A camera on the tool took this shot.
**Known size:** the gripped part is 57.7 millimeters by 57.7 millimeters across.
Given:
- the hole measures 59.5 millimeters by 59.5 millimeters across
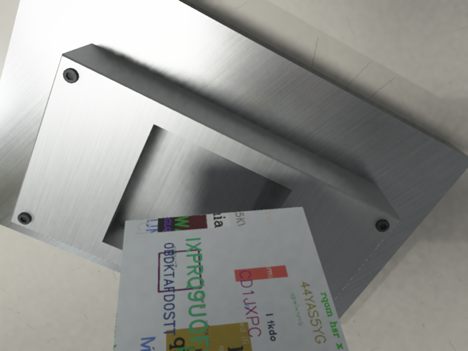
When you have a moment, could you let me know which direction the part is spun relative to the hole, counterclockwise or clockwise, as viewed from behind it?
Counterclockwise
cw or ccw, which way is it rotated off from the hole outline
ccw
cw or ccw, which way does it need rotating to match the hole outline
cw
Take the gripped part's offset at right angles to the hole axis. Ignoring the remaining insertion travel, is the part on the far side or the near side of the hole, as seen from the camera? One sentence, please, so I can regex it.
It is on the far side.
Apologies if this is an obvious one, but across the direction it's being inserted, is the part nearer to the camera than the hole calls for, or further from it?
further
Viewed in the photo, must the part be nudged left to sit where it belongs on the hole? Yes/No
Yes
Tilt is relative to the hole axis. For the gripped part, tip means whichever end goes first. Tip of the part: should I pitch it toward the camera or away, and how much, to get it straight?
Away, 18°
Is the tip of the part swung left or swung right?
It's swung left.
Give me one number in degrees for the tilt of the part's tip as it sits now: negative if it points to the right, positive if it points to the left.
+11°
